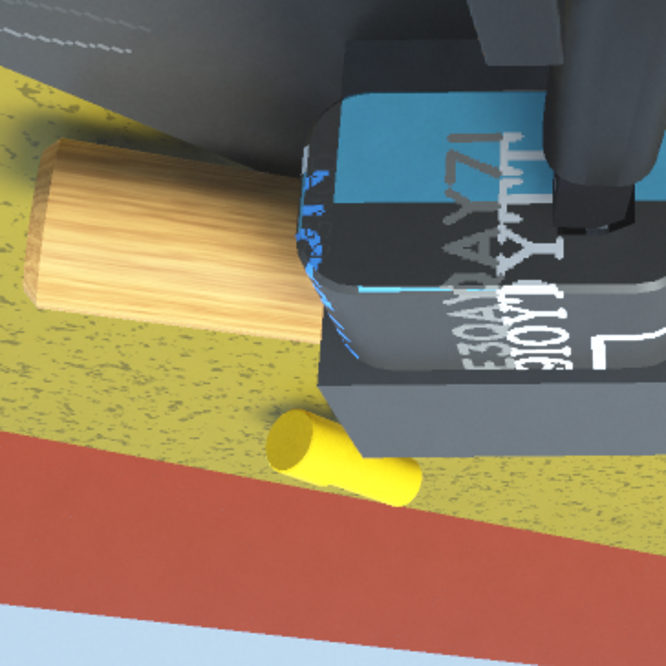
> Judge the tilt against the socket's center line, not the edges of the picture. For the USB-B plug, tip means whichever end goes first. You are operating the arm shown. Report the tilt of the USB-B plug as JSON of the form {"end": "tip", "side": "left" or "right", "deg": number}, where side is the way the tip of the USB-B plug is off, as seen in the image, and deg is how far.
{"end": "tip", "side": "left", "deg": 7}
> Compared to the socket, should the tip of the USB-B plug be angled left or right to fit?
Right.
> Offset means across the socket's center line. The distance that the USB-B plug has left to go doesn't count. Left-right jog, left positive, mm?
-1 mm
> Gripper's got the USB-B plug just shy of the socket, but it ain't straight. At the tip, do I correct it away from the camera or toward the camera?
Toward
